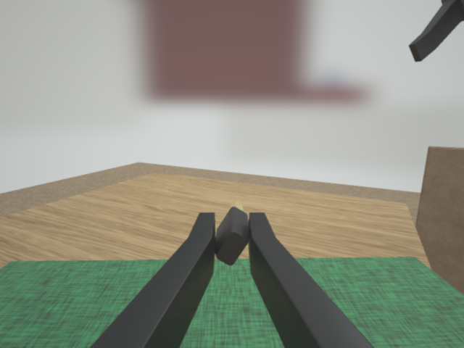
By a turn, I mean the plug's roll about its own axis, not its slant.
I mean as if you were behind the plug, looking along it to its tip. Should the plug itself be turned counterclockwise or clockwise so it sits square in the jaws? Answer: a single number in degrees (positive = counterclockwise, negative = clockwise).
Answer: 31.7
